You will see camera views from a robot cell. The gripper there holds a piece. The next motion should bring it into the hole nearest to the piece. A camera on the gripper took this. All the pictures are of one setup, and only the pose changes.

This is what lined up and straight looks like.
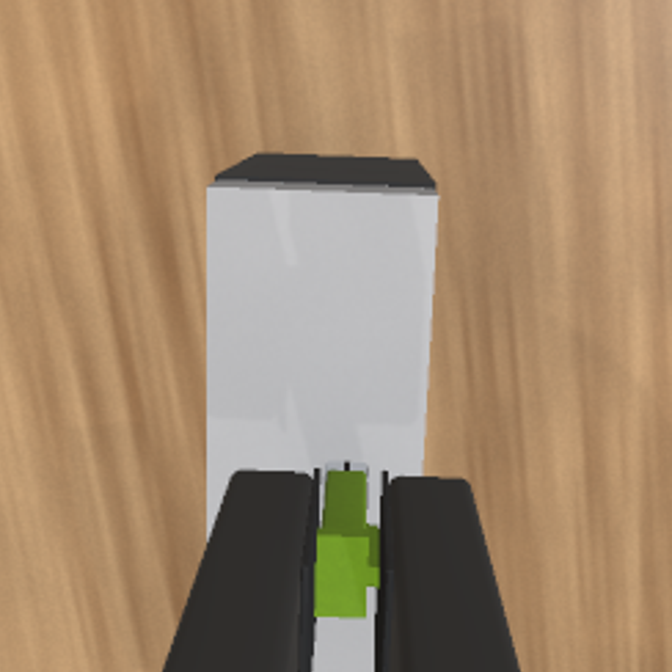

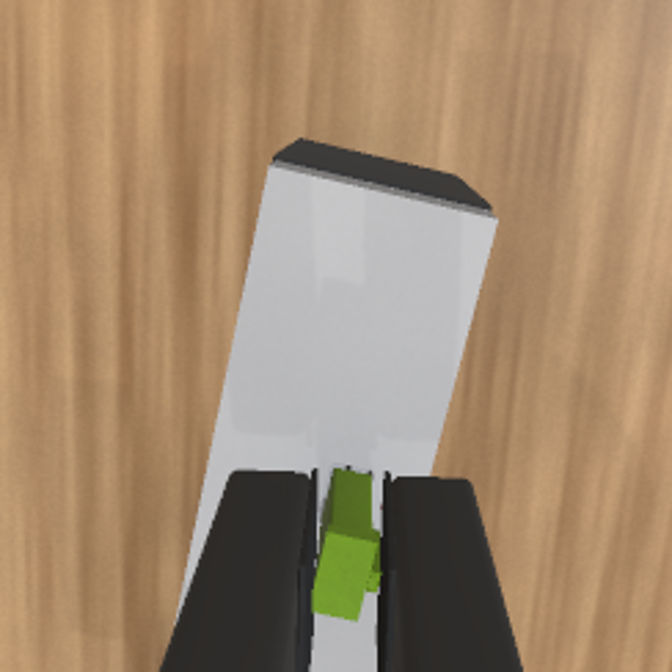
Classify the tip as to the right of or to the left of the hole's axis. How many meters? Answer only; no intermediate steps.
0.000 m
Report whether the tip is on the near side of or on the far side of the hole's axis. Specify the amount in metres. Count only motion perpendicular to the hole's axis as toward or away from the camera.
0.000 m
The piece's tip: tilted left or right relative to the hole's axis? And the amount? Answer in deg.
0°

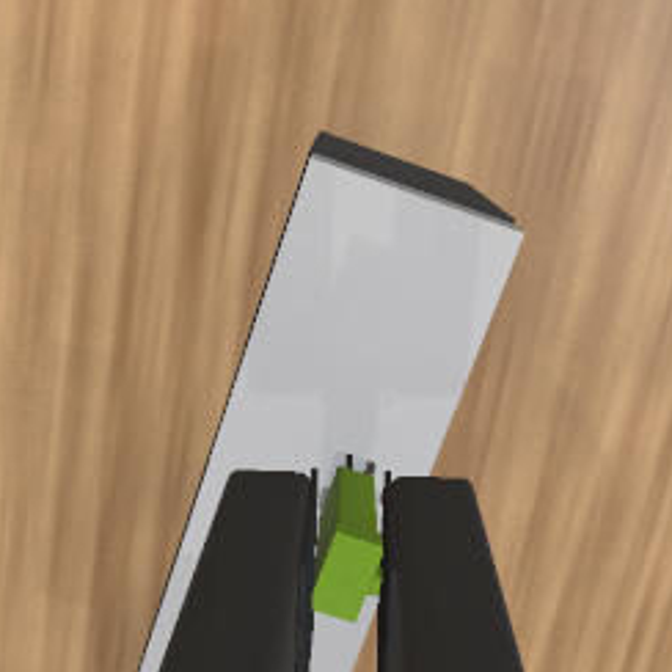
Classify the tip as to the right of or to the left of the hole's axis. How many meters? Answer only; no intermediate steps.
0.000 m
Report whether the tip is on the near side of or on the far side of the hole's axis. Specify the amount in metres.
0.000 m
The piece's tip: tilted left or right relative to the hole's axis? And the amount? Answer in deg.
0°

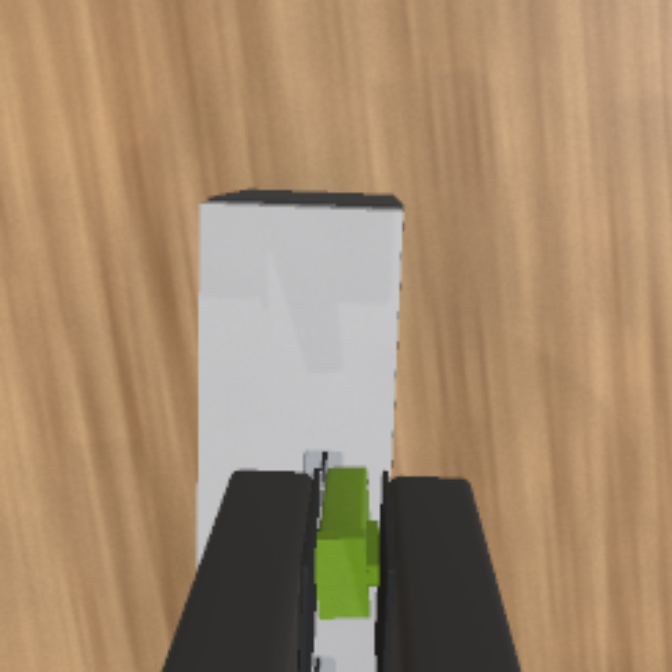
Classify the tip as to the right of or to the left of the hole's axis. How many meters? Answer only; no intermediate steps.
0.004 m right
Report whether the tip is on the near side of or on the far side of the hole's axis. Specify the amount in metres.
0.003 m to the near side
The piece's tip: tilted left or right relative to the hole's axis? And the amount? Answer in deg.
1° right

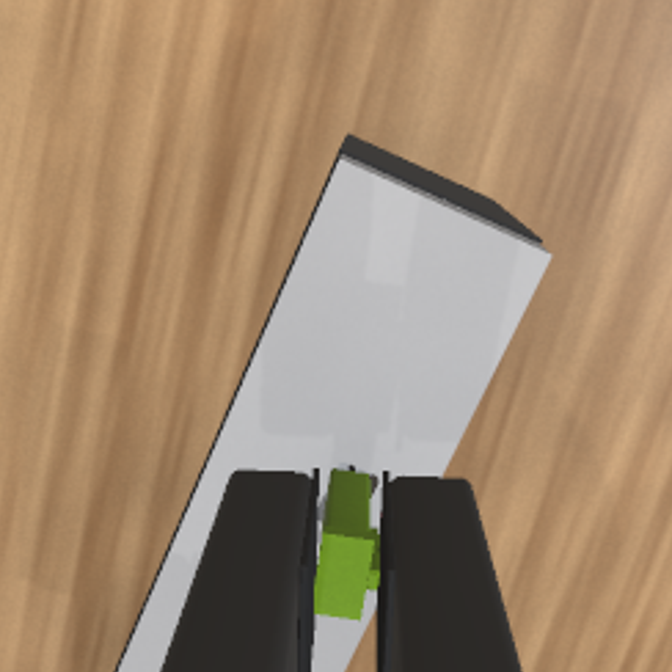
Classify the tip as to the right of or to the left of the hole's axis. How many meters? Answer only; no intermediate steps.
0.000 m
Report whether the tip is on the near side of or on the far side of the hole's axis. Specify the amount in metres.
0.000 m
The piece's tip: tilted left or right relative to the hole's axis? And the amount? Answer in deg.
0°

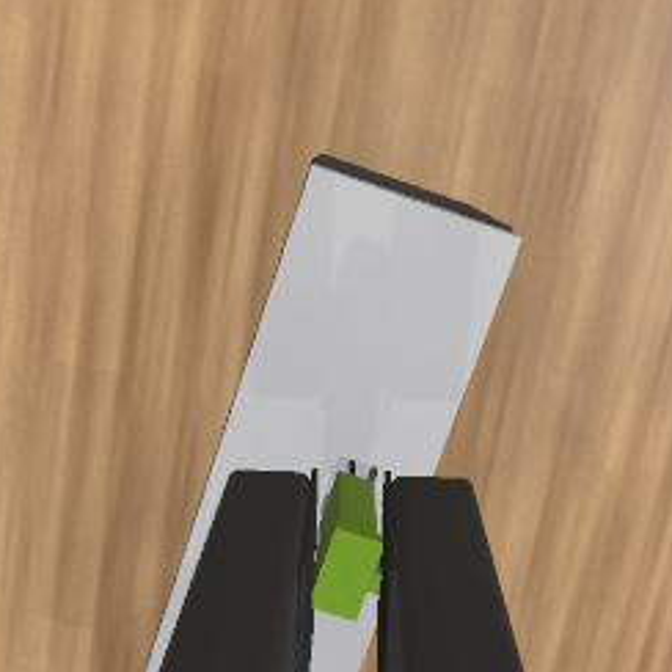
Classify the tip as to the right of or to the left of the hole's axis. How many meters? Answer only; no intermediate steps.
0.000 m
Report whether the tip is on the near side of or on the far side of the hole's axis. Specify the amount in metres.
0.000 m
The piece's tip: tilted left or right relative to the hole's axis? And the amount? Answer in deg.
0°

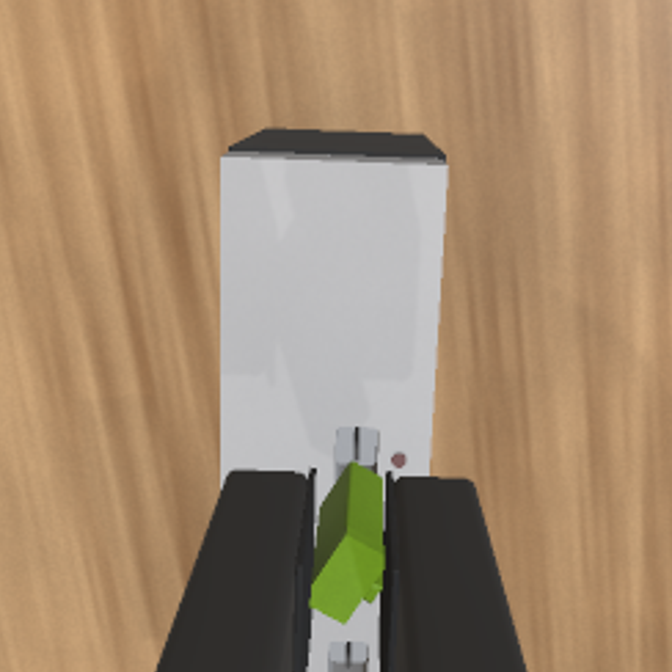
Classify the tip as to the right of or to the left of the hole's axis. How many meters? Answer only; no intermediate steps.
0.000 m
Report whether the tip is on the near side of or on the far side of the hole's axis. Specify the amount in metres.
0.002 m to the far side
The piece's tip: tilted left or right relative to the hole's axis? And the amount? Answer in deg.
1° right

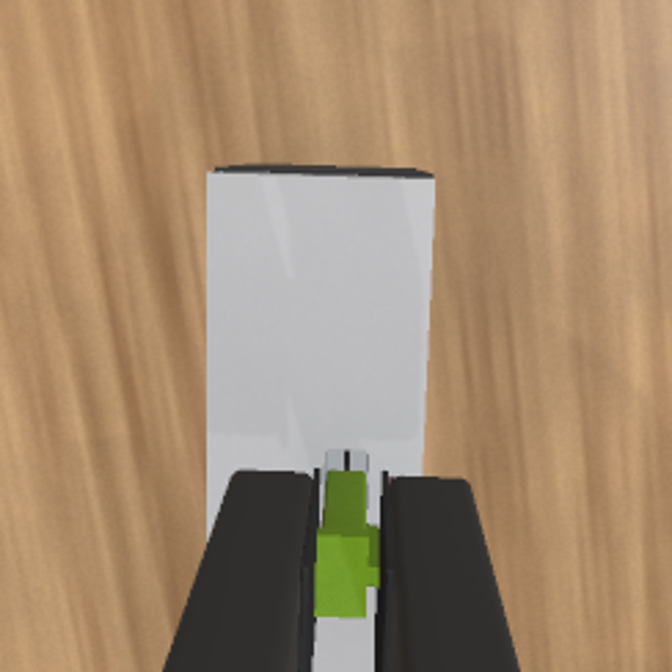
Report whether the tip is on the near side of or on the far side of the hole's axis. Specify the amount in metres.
0.002 m to the far side
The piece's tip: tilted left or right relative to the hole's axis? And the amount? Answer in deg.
0°
